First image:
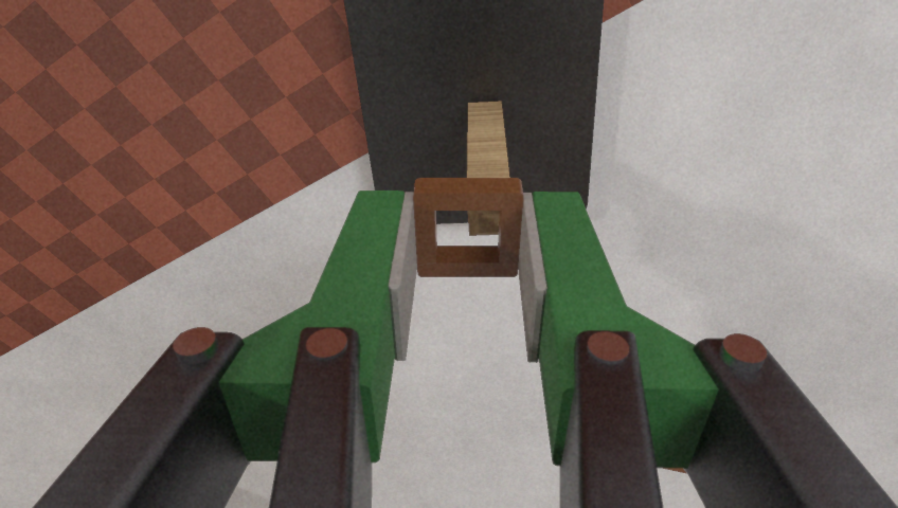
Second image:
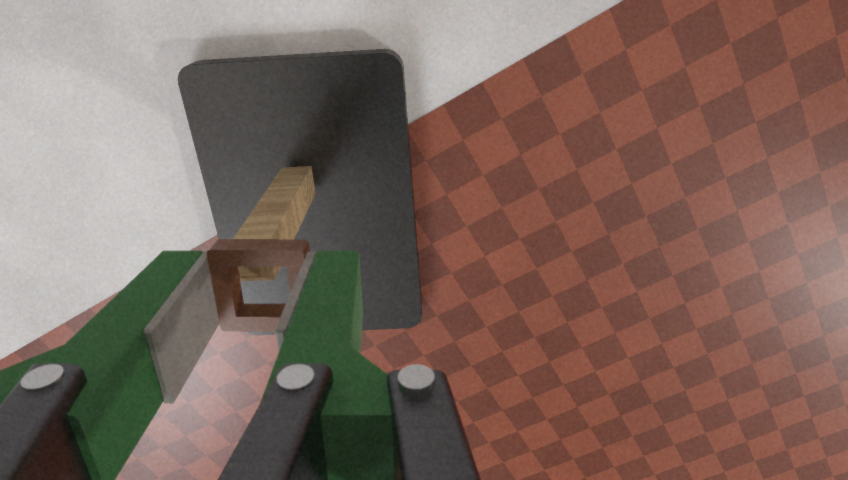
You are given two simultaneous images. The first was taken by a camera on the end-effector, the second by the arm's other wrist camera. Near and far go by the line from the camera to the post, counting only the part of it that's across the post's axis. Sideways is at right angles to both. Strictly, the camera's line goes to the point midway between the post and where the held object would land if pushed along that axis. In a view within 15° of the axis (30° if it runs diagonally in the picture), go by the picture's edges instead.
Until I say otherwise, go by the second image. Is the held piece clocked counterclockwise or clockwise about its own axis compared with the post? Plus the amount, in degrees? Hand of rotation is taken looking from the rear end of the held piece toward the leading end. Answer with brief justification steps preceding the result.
Across its leading end, its midline runs from (222, 279) to (313, 279)
Matched to the post, that would run from (223, 281) to (312, 277)
So it's rolled about 3° clockwise
Answer: 3 degrees clockwise

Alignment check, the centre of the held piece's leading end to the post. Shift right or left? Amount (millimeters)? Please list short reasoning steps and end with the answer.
Leading end at (267, 279), post at (248, 268)
Gap along the axis ≈ 1.8 mm
Pushed straight on, it lands at (270, 275)
Its miss has a component of 22.0 px right
Scale that way ≈ 5.09 px/mm
Offset = 22.0 / 5.09 = 4.3 mm
Answer: 4.3 mm left

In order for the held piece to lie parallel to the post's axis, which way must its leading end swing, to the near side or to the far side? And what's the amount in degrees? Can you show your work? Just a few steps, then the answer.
If it were straight, the held piece would be seen about 35° from end-on
It's seen about 34° from end-on
Its rear end leans 35 - 34 = 1° to the near side, so its leading end points to the far side
Answer: 1 degree to the near side

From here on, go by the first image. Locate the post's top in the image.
(490, 222)

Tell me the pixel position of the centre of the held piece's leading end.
(467, 220)

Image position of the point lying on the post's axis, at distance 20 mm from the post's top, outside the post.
(493, 292)

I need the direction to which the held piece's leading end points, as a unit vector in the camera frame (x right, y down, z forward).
[0.01, -0.61, 0.79]

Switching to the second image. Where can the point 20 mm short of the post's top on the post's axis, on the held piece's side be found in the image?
(214, 328)

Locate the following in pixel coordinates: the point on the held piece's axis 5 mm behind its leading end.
(260, 292)

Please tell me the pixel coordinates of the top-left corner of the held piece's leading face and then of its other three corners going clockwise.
(215, 238), (309, 238), (317, 318), (229, 317)

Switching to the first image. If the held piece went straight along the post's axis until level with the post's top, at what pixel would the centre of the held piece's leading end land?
(467, 215)

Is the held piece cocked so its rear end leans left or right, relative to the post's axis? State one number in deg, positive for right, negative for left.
1

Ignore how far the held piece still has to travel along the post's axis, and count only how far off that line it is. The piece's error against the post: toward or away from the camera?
Toward

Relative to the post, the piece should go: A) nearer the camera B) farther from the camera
B
